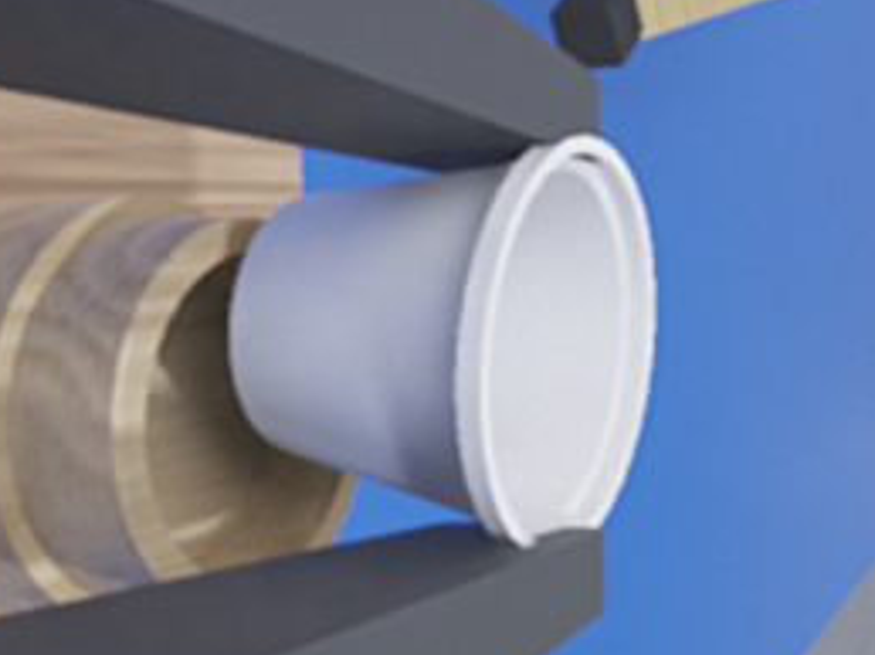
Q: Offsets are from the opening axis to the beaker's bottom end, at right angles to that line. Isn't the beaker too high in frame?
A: Yes

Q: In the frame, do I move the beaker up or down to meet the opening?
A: down

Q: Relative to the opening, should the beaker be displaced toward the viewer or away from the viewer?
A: Toward the viewer

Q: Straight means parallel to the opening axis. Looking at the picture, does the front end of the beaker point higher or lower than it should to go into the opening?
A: higher

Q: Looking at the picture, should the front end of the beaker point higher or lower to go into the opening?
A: lower

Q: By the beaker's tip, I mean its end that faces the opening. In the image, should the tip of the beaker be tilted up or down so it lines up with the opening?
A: down

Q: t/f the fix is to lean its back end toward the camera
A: true

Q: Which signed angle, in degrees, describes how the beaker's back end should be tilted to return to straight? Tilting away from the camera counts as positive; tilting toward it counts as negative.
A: -1.8°
